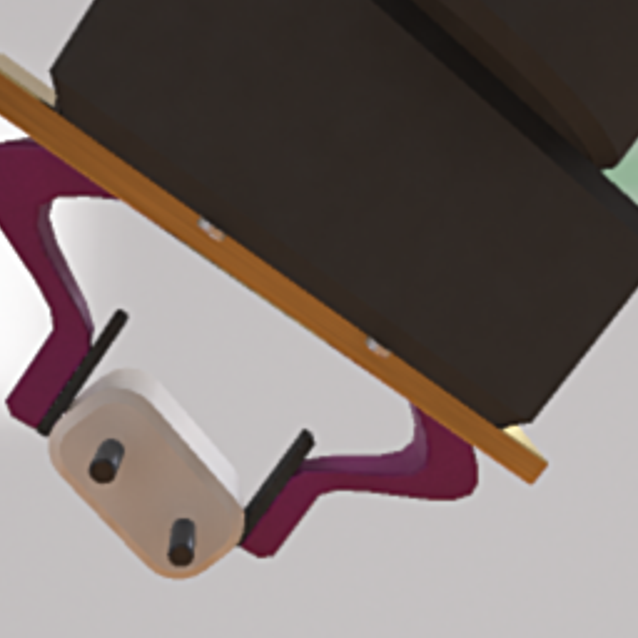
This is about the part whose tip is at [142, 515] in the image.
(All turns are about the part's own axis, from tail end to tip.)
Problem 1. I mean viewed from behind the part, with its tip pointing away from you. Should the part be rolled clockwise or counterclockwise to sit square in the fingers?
clockwise
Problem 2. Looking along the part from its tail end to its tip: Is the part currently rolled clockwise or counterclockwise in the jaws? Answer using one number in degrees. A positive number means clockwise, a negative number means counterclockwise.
-17
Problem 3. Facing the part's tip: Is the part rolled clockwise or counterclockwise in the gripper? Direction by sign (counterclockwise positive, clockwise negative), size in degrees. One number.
-17
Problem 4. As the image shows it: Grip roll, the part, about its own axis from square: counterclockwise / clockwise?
clockwise
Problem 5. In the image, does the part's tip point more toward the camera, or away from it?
toward
